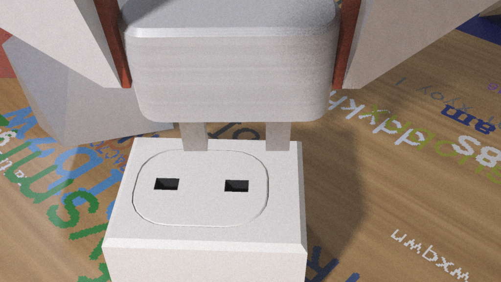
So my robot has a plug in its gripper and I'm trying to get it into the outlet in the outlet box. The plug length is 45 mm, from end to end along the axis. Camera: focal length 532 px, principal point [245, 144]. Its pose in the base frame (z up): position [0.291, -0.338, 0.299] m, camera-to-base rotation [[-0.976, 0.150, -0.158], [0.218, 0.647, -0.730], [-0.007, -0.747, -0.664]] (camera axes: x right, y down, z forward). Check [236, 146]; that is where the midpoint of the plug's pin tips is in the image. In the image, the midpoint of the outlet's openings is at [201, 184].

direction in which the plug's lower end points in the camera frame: [0.02, 0.62, 0.78]

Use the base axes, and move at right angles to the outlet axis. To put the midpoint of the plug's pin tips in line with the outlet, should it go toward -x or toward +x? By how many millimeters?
9.4 mm +x

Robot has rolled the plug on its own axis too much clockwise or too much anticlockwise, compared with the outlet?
anticlockwise

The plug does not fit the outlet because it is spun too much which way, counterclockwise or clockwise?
counterclockwise
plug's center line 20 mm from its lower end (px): [233, 95]
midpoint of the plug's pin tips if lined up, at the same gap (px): [196, 126]
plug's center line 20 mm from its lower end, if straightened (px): [235, 85]

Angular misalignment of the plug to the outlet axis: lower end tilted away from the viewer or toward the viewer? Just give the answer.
away
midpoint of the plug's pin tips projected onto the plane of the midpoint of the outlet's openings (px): [238, 204]
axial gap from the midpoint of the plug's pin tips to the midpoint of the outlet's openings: 23.7 mm

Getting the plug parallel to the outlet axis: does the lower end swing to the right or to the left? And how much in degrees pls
1.8 degrees left

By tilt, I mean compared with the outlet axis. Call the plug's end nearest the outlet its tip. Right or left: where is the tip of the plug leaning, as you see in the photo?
right
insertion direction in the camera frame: [0.01, 0.75, 0.66]
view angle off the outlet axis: 44.3 degrees

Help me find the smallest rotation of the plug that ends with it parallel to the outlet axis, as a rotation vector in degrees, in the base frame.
[10, -3, 0]

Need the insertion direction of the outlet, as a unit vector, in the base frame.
[0.00, 0.00, -1.00]

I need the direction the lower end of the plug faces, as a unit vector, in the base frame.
[-0.05, -0.17, -0.98]

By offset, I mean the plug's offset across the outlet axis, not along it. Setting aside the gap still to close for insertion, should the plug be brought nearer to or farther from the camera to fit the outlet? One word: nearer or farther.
farther

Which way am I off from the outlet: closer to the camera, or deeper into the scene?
Closer to the camera.
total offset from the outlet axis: 14.3 mm
